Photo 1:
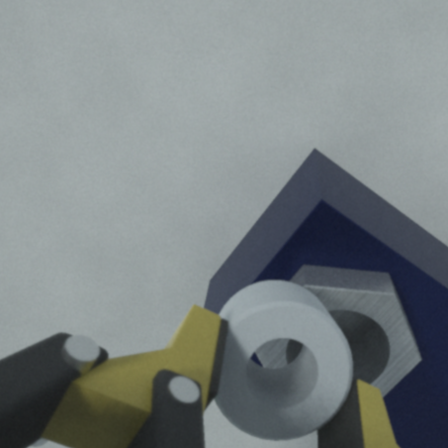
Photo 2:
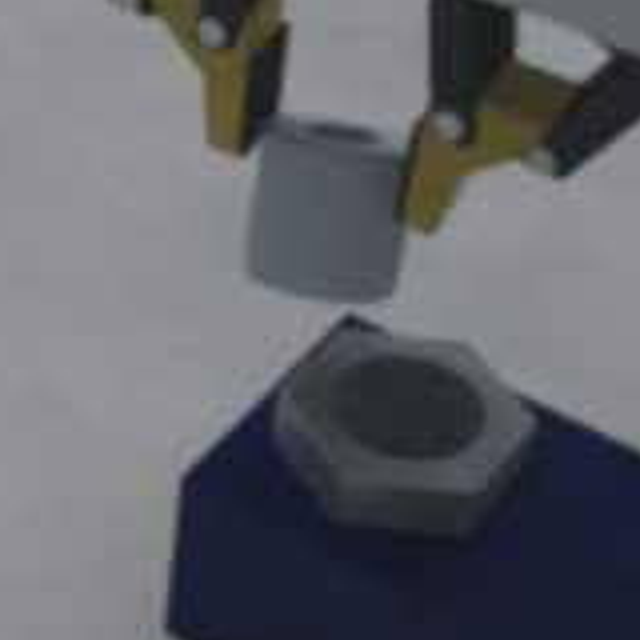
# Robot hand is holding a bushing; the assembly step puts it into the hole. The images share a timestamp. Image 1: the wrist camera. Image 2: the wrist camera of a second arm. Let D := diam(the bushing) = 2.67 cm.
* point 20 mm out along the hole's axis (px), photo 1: (344, 407)
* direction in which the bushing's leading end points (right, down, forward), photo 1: [-0.14, -0.13, 0.98]
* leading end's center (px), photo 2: (318, 278)
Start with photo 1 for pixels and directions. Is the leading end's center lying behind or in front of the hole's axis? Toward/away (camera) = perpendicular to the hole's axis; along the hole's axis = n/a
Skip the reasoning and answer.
in front
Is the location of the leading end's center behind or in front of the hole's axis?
in front
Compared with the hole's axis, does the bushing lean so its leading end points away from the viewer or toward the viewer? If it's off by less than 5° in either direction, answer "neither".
away
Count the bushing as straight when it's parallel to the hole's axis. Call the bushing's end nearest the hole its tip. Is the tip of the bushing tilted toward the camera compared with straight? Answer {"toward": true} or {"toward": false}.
{"toward": false}
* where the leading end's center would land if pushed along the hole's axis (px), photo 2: (307, 345)
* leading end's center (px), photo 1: (273, 339)
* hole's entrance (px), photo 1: (338, 353)
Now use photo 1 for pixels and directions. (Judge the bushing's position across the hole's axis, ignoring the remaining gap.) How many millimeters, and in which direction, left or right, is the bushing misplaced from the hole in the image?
15.1 mm, left
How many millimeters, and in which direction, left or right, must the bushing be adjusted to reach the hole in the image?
15.1 mm, right
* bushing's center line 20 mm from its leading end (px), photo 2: (340, 157)
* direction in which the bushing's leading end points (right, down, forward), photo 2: [-0.14, 0.85, 0.51]
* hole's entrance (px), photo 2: (408, 406)
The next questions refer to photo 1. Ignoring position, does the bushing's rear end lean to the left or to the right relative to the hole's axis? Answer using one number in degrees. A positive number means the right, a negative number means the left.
+6
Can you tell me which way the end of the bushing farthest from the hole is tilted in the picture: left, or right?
Right
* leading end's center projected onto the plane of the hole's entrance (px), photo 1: (274, 304)
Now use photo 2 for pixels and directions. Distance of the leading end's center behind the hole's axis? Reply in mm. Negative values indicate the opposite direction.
+10.9
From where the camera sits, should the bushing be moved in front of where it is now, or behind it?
in front
